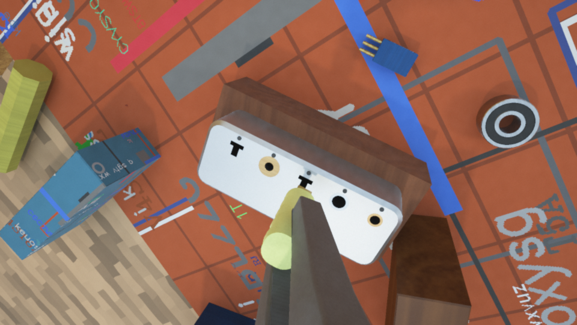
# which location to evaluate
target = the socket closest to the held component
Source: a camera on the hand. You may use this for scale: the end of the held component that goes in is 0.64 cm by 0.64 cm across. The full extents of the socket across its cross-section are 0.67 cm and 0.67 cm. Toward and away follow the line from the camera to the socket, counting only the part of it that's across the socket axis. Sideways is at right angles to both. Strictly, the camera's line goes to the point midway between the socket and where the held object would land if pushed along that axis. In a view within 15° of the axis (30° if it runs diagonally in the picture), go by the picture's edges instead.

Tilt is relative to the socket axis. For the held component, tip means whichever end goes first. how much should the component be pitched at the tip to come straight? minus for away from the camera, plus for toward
+9.8°
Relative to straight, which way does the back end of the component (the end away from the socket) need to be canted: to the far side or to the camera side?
Far side
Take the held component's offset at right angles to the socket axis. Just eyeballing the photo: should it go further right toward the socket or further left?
It should go further left.
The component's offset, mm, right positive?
2 mm
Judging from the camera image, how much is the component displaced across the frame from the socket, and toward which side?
2 mm toward the right
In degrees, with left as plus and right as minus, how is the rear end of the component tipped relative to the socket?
-3.0°
